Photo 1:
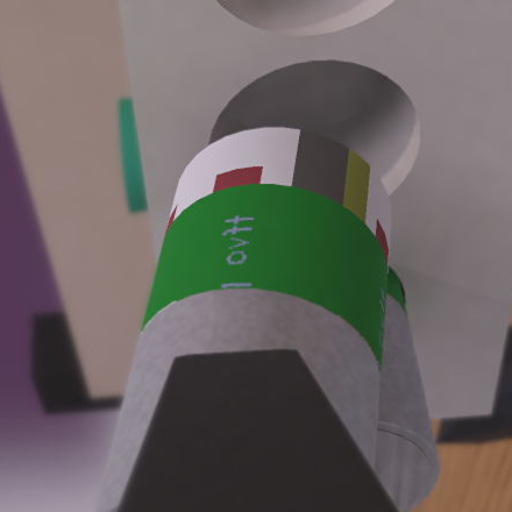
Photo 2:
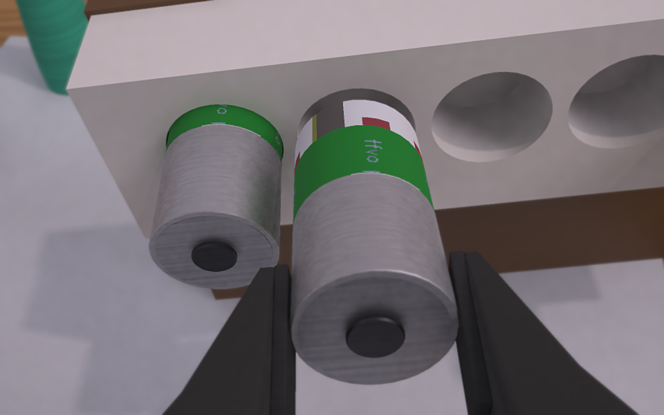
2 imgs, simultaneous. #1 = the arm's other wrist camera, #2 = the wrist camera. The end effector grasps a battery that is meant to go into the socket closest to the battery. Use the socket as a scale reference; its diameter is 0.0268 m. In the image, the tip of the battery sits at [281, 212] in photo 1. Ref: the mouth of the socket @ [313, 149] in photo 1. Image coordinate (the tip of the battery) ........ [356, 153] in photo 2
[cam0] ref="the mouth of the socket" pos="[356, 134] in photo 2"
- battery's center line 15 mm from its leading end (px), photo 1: [267, 301]
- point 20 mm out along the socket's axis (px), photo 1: [333, 261]
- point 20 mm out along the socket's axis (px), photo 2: [361, 201]
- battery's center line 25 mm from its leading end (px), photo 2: [364, 229]
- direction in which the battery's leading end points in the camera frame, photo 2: [-0.03, -0.61, 0.79]
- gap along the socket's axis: 11 mm
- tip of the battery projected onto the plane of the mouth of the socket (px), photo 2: [354, 118]
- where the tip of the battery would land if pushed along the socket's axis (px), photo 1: [273, 153]
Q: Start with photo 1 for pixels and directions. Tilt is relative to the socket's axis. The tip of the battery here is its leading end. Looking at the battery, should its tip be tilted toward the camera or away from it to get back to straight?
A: toward
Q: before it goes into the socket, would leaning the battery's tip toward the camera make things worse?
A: no
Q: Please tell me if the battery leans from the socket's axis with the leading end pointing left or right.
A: right
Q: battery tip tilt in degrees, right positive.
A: 11
